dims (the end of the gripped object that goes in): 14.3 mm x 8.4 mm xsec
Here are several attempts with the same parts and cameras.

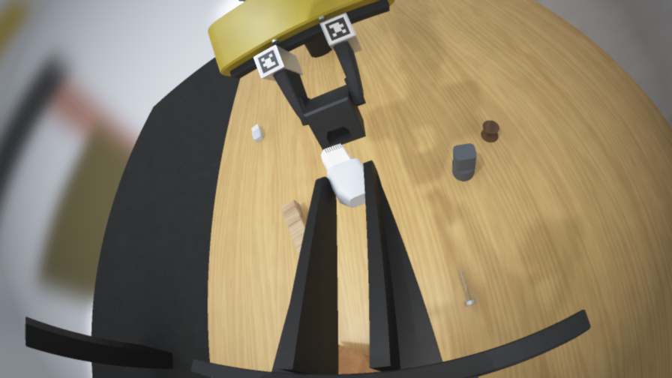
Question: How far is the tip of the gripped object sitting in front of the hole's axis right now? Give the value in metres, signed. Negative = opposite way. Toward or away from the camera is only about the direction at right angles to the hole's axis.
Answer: -0.003

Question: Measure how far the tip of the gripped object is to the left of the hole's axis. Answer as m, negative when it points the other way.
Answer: 0.003

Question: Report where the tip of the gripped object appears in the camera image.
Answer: x=332, y=151

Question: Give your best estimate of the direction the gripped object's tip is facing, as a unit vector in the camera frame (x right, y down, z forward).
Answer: [-0.36, -0.68, 0.64]

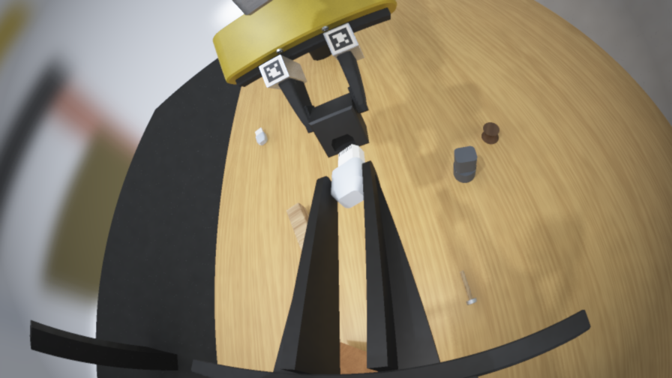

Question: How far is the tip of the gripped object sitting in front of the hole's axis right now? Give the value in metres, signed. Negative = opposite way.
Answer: 0.002

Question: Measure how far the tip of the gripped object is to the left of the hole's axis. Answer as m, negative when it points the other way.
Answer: -0.004

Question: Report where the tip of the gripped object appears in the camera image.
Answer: x=349, y=153

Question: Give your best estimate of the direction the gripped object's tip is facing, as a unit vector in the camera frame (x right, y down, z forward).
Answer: [0.03, -0.66, 0.75]
